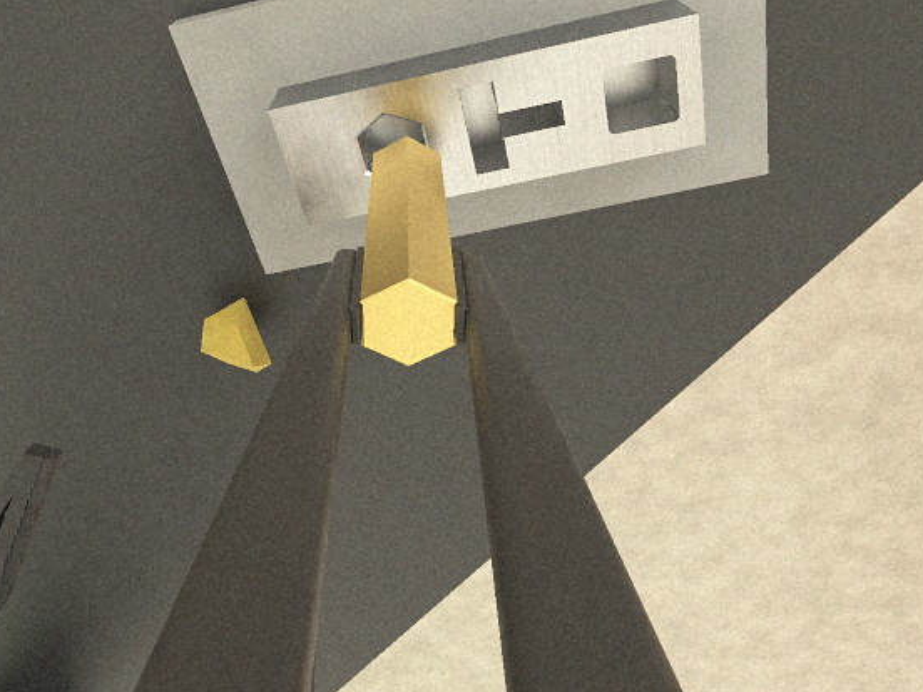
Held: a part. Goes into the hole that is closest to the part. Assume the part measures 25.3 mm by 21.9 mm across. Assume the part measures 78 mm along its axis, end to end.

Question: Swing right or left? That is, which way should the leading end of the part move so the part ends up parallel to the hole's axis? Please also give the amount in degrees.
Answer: 0°
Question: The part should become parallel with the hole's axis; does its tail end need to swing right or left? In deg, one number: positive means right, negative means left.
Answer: 0
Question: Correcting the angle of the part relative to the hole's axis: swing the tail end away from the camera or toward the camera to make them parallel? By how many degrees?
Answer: 0°
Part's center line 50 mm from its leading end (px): (407, 255)
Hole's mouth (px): (393, 149)
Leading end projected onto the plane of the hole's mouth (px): (406, 156)
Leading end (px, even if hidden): (406, 169)
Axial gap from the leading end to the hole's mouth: 0.0102 m
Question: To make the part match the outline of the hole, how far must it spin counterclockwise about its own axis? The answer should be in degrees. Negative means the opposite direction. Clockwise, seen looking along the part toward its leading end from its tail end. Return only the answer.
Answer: 13
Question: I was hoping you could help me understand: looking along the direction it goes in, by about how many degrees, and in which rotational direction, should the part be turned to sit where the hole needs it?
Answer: 13° counterclockwise
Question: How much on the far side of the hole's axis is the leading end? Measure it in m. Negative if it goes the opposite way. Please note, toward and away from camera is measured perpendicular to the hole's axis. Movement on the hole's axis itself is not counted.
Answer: 0.0027
